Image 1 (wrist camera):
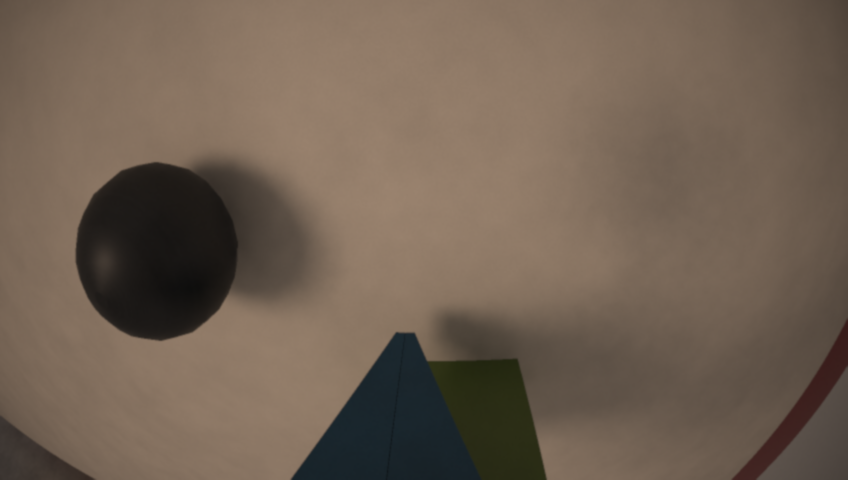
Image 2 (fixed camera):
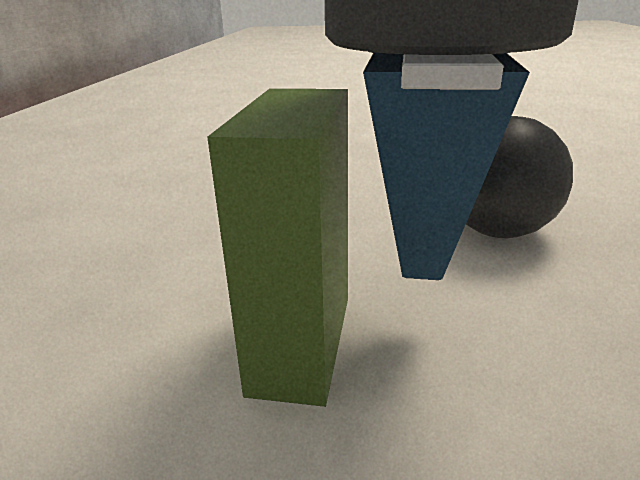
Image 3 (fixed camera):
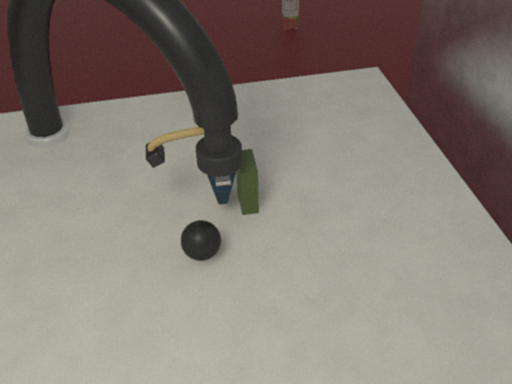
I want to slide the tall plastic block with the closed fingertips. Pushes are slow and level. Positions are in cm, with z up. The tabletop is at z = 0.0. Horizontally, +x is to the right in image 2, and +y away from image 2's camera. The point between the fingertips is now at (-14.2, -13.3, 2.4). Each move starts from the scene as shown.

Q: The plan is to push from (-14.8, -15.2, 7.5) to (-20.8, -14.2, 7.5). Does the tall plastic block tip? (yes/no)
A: yes

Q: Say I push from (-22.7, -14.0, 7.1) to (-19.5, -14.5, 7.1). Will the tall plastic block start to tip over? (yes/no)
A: yes

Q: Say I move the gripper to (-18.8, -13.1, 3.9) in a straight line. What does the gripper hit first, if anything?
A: The tall plastic block

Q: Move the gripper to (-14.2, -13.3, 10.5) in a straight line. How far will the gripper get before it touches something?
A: All the way

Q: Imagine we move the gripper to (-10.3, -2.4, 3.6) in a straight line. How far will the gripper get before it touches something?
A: About 6.9 cm
